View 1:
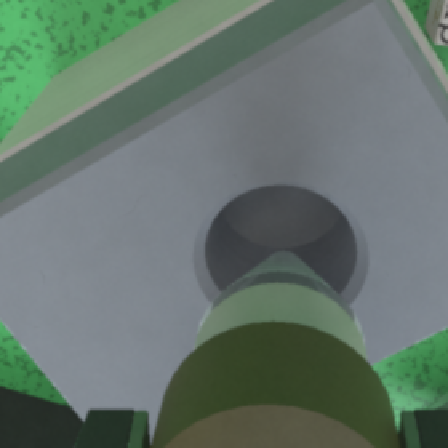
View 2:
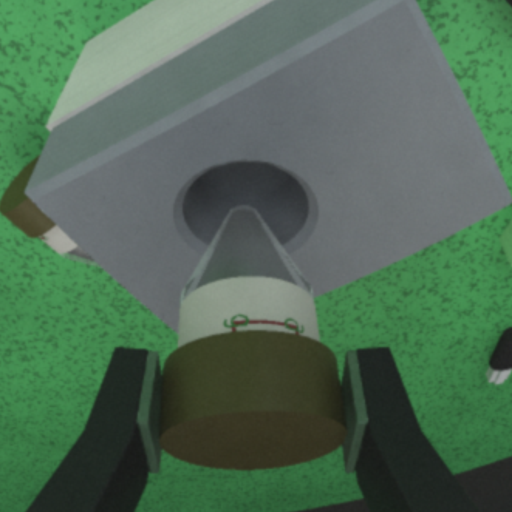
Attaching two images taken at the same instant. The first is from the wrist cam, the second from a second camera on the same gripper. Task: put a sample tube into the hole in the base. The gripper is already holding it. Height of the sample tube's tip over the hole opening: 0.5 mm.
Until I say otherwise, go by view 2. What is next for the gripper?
Swing the sample tube's tail end 6° closer to the camera, pivoting on its tip. Move the sample tube 1 mm farther from the camera. Then push it straight in.
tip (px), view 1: [284, 267]
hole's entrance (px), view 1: [280, 259]
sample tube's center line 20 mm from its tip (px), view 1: [281, 335]
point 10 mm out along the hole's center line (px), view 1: [280, 296]
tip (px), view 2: [243, 214]
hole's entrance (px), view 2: [245, 216]
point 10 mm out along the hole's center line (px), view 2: [246, 248]
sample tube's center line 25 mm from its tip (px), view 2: [247, 307]
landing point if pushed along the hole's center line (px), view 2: [243, 213]
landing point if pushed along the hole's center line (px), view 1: [284, 265]
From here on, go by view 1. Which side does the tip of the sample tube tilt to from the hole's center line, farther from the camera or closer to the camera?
farther
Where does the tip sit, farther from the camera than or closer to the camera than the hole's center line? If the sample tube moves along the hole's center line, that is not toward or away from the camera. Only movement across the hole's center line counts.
farther
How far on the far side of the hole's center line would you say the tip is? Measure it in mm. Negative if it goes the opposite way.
1
